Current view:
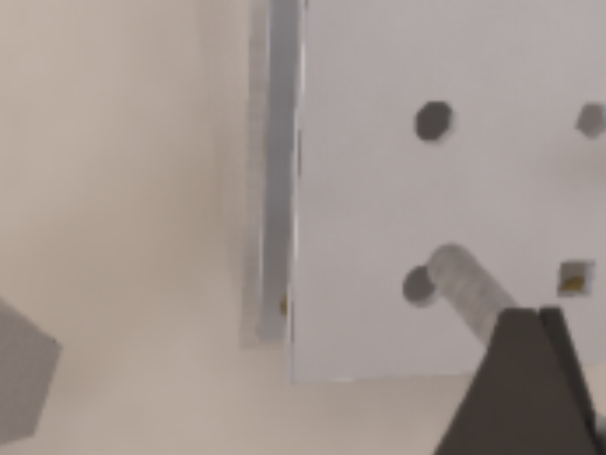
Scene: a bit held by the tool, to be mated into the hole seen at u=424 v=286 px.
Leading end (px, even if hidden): [449, 265]
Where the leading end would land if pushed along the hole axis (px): [380, 200]
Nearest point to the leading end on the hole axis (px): [496, 359]
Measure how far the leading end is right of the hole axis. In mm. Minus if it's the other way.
-6.7
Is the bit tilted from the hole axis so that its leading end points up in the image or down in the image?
Down
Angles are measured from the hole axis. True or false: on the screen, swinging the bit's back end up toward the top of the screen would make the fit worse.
True
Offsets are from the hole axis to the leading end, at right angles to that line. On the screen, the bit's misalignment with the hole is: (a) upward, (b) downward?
(a) upward
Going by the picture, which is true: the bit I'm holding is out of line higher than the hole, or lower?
higher
